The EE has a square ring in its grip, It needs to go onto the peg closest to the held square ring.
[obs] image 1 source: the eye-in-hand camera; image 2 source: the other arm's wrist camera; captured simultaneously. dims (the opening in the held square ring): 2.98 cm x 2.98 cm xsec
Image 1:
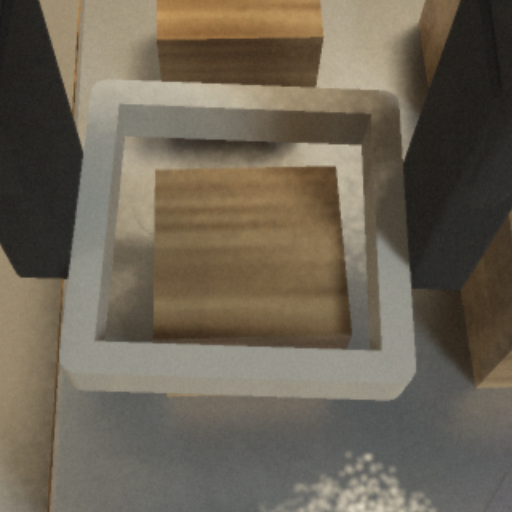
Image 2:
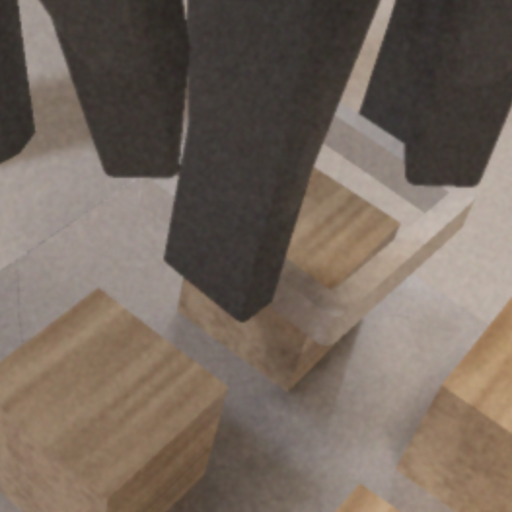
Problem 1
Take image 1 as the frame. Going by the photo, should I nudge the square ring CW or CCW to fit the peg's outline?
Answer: Nudge it 3° CCW.

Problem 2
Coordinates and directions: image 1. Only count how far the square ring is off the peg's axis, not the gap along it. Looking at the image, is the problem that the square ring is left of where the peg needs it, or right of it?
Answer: It's left of it.
